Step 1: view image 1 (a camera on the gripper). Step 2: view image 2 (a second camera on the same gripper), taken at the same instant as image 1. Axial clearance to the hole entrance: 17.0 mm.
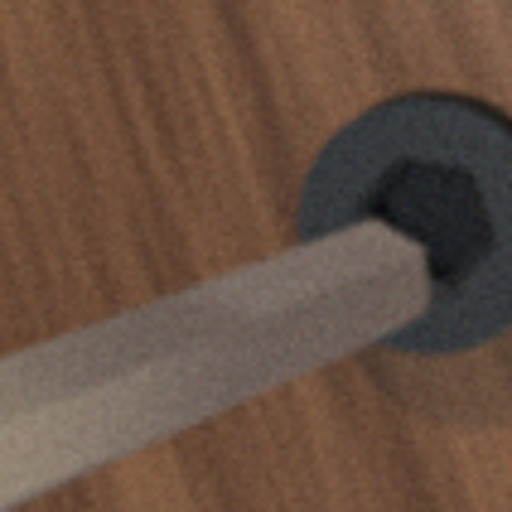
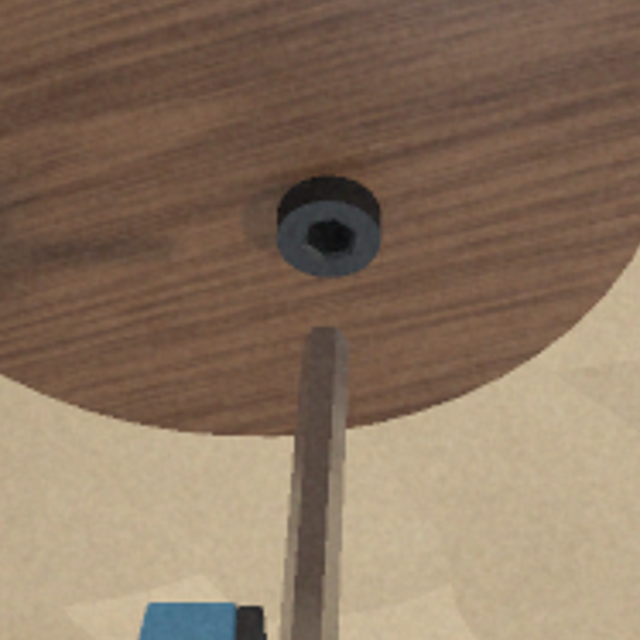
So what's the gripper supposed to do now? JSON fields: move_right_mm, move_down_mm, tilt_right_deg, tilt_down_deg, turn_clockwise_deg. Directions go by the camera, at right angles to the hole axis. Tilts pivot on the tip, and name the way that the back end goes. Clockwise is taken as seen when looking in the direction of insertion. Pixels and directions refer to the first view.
{"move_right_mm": -0.6, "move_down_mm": 0.0, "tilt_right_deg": 12, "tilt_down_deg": -1, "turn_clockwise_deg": -17}
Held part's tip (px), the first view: (380,277)
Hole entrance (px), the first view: (424,226)
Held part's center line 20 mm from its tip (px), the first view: (198,353)
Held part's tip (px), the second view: (326,341)
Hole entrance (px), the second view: (328,240)
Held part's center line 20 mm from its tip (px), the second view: (319,446)
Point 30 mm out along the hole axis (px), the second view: (323,422)
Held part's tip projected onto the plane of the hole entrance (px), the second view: (328,243)
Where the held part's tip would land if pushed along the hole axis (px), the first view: (435,226)
